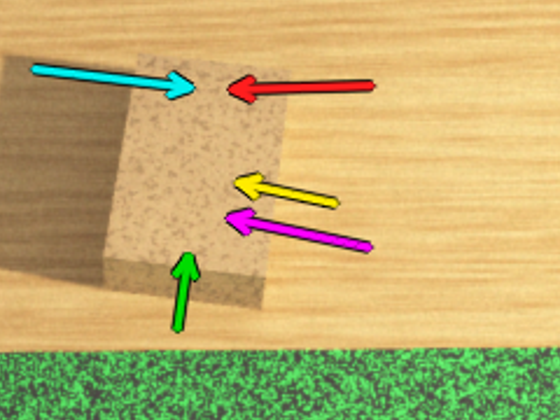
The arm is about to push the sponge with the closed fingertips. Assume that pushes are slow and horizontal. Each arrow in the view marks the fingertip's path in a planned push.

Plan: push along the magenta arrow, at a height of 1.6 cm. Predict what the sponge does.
It slides, and turns clockwise by about 15° (seen from above).
